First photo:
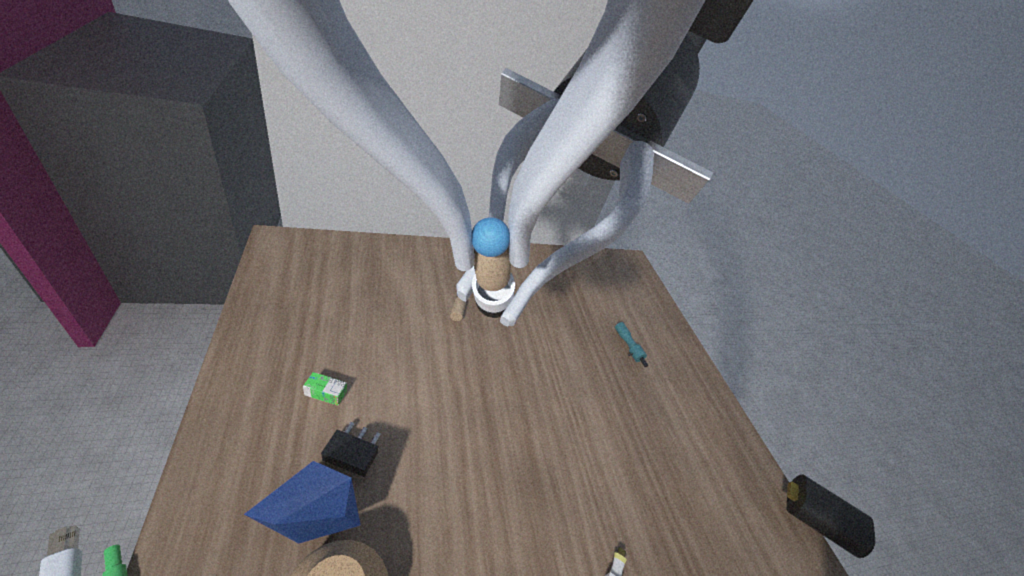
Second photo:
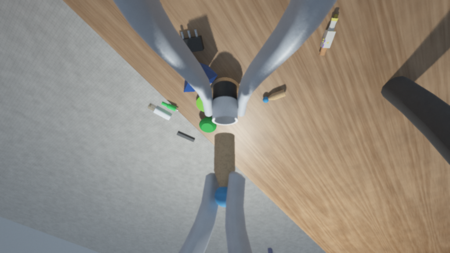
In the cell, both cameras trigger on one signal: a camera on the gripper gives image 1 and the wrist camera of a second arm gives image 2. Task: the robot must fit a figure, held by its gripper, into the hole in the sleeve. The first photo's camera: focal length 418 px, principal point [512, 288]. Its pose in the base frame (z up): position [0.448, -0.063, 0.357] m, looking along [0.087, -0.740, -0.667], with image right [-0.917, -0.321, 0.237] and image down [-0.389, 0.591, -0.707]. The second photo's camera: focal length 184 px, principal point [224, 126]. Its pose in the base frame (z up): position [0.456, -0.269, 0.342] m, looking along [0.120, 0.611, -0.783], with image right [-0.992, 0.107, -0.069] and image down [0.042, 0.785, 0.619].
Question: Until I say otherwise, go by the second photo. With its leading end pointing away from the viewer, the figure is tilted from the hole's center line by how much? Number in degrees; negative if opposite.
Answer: 0

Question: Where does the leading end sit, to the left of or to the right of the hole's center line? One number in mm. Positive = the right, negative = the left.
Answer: -0.3
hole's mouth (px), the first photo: [493, 284]
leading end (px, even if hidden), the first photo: [493, 275]
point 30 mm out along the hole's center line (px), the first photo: [492, 260]
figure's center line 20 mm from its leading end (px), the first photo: [492, 258]
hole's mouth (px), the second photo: [225, 120]
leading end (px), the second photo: [224, 135]
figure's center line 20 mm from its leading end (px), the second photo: [224, 164]
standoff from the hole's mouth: 10.7 mm
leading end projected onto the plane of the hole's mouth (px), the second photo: [224, 120]
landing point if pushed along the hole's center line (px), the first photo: [493, 283]
